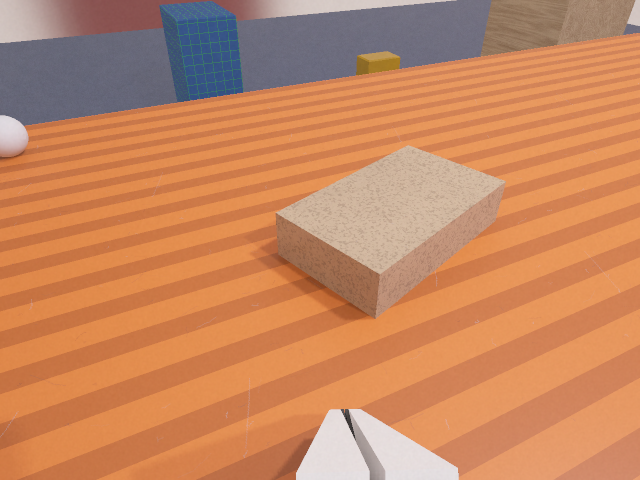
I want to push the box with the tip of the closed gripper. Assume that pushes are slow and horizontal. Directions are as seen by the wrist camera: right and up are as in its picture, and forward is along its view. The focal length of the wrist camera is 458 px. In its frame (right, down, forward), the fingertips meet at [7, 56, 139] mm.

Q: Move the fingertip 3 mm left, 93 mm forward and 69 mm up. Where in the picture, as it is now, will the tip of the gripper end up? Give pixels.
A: [329, 213]

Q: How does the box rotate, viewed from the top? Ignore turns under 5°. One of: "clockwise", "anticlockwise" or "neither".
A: clockwise
